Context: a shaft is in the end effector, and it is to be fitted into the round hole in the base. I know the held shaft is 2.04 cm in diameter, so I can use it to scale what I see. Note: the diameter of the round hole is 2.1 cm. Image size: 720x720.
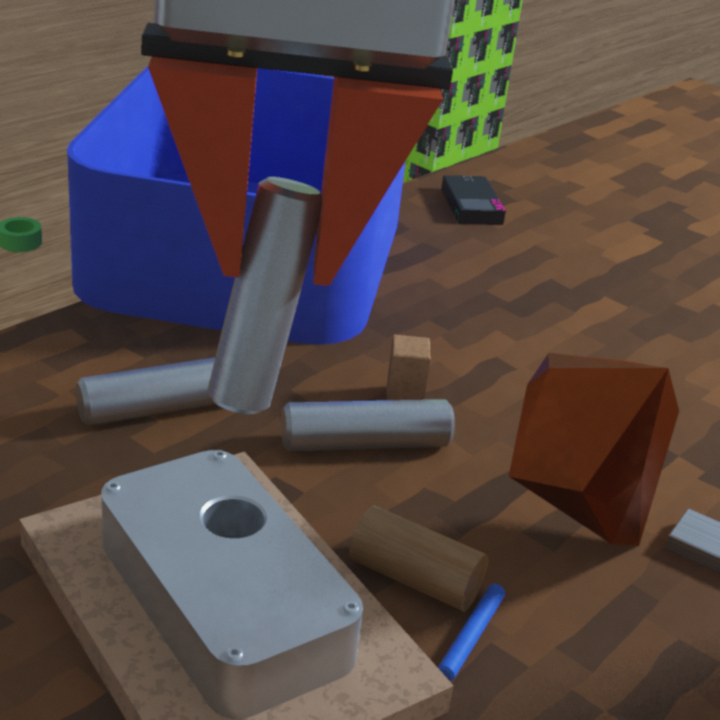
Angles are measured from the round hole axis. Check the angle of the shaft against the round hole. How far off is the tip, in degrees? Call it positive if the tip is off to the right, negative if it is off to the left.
-11°

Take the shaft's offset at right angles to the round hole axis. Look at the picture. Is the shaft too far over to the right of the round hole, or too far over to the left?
left

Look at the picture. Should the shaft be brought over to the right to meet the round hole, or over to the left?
right

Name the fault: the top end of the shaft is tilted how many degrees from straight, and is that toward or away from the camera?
13 degrees away from the camera

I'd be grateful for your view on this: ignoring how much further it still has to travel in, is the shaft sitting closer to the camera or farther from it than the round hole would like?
closer

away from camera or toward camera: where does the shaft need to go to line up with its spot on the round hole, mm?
away from camera, 4 mm

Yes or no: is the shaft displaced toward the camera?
Yes
